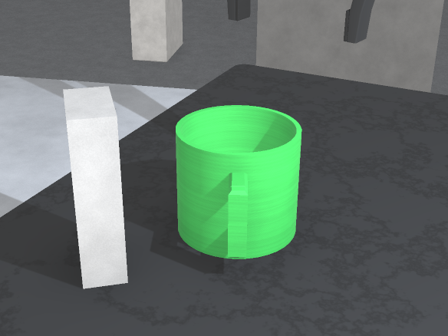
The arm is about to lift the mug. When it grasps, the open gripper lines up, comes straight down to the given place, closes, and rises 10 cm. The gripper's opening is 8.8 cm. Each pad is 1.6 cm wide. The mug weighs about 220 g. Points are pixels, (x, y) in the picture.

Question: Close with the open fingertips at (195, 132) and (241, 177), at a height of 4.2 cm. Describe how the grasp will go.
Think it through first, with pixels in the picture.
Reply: Way in: clear.
The fingers overlap it by 3.8 cm from their tips.
Width at the pads: 0.4 cm
Once gripped, the pads press on it head-on.
Weight: about 220 g
Center of mass: (237, 191), 4.7 cm horizontally from the middle of where it's gripped
The pads can hold that.
Answer: It's held firmly, and lifts cleanly.
